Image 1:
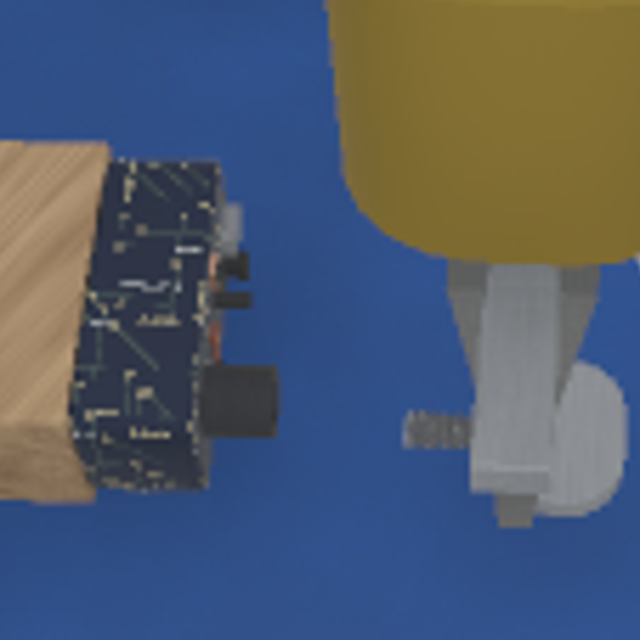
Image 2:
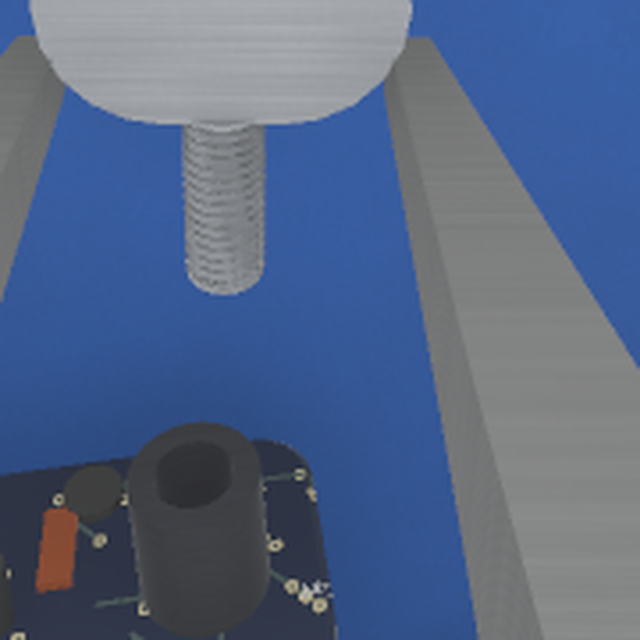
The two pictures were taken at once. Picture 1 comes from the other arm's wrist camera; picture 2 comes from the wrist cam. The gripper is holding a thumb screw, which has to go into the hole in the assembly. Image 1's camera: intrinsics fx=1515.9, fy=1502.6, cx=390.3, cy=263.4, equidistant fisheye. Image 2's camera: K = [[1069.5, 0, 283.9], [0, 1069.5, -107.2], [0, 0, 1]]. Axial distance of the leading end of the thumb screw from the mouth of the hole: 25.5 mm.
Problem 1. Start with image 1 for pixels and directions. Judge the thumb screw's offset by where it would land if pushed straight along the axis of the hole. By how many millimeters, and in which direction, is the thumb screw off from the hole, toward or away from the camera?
3.2 mm toward the camera
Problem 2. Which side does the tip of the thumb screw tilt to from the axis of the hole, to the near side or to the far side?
Far side
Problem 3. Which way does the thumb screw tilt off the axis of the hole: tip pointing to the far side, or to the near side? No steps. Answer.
Far side
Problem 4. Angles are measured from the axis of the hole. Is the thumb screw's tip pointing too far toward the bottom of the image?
No
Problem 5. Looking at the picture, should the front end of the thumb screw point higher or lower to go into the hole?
lower
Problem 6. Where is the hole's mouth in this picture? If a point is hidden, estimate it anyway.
(276, 402)
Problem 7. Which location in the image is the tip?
(407, 428)
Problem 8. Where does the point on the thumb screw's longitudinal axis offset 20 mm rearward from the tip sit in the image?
(511, 434)
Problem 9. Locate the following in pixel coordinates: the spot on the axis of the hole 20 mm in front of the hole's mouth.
(379, 404)
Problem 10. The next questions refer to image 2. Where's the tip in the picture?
(225, 269)
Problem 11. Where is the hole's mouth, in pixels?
(193, 473)
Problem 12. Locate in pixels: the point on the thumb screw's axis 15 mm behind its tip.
(224, 140)
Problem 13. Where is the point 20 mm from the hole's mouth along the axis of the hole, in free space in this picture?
(174, 318)
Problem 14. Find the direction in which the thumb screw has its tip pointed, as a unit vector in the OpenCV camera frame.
[-0.01, 0.94, 0.35]
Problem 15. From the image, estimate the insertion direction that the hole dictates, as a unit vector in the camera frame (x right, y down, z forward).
[0.07, 0.95, 0.30]
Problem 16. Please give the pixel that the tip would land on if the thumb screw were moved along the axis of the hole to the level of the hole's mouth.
(245, 471)
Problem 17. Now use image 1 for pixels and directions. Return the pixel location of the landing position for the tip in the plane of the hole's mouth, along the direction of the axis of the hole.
(274, 426)
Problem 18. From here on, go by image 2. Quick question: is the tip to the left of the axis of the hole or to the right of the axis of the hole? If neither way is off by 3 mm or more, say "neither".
Right
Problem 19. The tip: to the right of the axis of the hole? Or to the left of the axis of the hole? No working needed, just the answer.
Right
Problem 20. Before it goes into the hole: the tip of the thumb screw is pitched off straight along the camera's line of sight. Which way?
Away from the lens
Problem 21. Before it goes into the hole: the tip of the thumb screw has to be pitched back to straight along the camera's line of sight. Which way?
Toward the lens
